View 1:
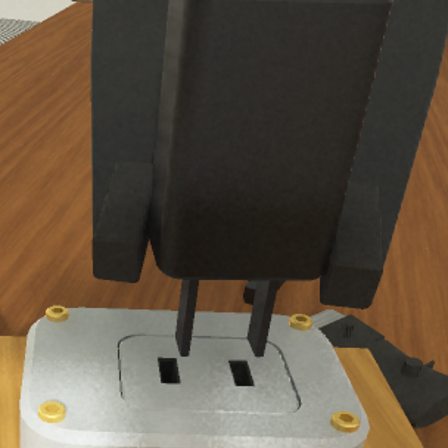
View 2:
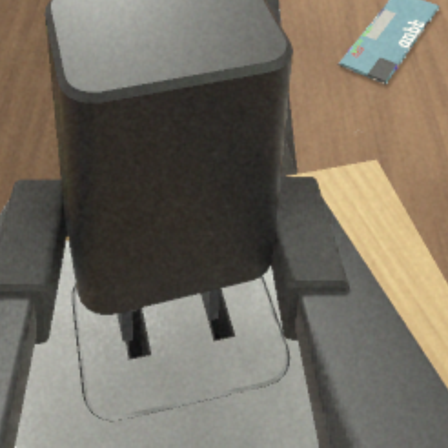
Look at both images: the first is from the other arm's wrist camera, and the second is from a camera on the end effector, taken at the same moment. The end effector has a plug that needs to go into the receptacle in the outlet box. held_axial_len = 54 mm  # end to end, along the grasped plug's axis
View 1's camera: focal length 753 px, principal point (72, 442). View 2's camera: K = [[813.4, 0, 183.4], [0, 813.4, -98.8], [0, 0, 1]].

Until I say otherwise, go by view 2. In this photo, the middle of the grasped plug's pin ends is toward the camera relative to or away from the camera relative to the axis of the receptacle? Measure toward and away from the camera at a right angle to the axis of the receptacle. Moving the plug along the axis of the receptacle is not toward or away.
Toward
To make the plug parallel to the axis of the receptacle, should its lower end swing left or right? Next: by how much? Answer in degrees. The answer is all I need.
Right, 1 deg
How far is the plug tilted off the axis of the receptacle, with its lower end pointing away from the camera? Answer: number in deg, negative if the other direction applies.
1
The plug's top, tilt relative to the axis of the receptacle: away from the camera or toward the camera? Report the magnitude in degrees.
Toward, 1 deg
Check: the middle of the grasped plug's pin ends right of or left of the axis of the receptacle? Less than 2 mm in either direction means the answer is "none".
none
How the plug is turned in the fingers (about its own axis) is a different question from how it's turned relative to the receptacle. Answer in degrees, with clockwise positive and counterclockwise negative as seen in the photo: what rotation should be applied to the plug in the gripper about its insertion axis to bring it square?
+14°
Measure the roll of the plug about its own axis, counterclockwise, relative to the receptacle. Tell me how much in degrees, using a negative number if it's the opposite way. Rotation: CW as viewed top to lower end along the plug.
2
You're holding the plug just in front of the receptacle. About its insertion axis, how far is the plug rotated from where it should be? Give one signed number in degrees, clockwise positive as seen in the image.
-2°
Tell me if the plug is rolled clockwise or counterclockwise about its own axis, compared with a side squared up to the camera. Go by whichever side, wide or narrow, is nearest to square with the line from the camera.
Counterclockwise
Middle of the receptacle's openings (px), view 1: (205, 371)
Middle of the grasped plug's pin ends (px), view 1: (218, 348)
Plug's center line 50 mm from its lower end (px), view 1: (271, 19)
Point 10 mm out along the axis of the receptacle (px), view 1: (213, 321)
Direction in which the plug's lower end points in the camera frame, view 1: [-0.02, 0.80, 0.60]
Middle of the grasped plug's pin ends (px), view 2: (166, 311)
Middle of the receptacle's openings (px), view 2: (176, 322)
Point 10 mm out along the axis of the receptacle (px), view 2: (176, 279)
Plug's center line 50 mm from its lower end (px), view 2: (165, 49)
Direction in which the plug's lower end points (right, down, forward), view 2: [-0.01, 0.86, 0.50]
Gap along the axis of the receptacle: 4.3 mm
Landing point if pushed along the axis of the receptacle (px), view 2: (166, 330)
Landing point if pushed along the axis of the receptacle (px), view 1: (214, 369)
